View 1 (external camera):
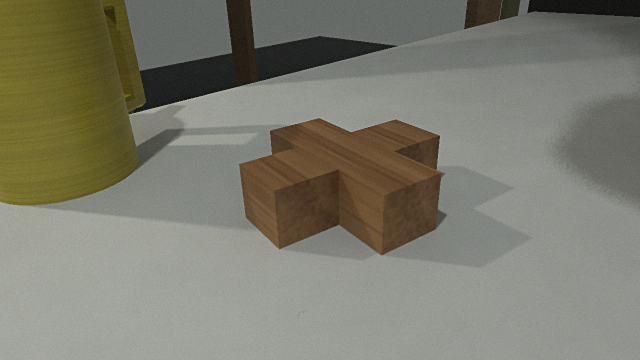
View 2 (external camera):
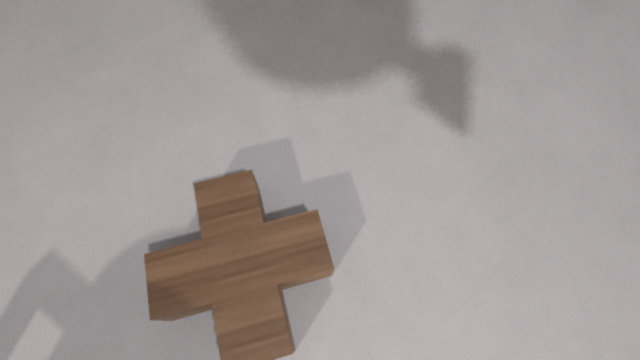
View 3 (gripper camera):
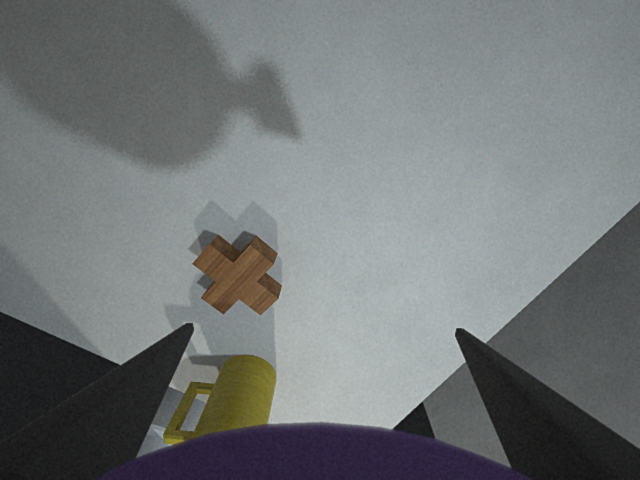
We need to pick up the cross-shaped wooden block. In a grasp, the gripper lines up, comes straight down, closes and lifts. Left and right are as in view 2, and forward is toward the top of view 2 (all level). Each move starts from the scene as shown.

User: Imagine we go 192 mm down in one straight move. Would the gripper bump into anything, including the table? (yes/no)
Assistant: yes

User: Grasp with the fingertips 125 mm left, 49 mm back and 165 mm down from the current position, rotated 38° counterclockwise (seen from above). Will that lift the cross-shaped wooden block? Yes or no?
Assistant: Yes

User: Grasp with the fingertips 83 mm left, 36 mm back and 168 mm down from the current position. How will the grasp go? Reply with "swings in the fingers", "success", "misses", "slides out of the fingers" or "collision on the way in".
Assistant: collision on the way in

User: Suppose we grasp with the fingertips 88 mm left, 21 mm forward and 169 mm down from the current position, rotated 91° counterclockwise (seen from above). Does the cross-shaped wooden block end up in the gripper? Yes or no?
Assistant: No

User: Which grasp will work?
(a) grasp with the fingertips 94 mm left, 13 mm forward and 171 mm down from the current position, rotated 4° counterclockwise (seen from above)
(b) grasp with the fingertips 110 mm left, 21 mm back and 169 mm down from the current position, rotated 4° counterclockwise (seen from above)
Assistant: (b)

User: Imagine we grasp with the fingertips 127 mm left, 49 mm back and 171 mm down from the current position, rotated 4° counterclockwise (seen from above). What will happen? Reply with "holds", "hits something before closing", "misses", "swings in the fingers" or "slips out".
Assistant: slips out
